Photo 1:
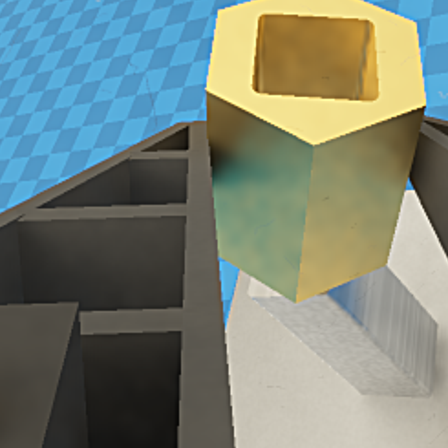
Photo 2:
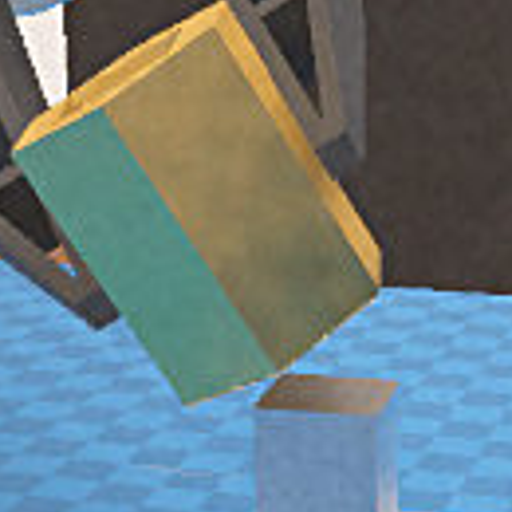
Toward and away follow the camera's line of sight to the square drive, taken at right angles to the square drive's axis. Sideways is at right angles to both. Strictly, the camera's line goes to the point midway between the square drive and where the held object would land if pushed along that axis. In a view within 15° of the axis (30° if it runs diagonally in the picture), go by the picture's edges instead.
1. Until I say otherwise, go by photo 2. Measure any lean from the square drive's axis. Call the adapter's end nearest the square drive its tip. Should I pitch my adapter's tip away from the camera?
No.

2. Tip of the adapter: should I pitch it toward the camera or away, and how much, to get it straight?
Toward, 2°

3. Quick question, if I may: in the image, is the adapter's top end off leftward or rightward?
It is off 32° leftward.

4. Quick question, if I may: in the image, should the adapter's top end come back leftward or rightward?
It should come back 32° rightward.

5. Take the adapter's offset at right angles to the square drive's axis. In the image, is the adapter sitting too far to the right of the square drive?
No

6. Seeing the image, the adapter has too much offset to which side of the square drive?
The left

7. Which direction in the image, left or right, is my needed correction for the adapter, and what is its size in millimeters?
Right, 4.2 mm
